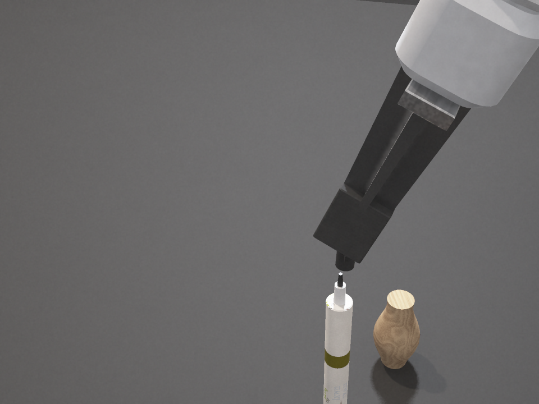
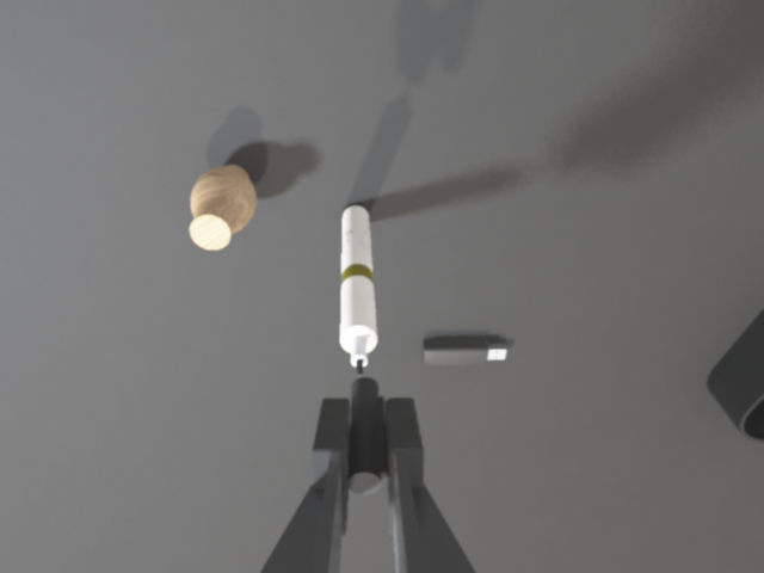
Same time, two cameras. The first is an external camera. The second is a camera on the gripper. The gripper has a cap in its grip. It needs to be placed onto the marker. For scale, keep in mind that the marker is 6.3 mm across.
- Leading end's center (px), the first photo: (344, 265)
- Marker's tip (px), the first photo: (340, 273)
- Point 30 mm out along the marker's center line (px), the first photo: (342, 226)
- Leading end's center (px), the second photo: (365, 386)
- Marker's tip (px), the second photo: (359, 376)
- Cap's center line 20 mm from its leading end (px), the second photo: (364, 430)
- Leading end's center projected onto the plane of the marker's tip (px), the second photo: (364, 371)
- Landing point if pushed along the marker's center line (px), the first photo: (344, 277)
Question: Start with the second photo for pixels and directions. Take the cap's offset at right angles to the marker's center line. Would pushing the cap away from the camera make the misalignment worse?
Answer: No
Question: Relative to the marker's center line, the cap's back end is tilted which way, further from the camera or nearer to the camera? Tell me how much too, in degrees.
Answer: 3° nearer
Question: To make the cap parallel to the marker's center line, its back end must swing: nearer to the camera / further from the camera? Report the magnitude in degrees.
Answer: 3° further
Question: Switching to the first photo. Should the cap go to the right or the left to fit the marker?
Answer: It should go to the left.
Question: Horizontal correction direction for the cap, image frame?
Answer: left
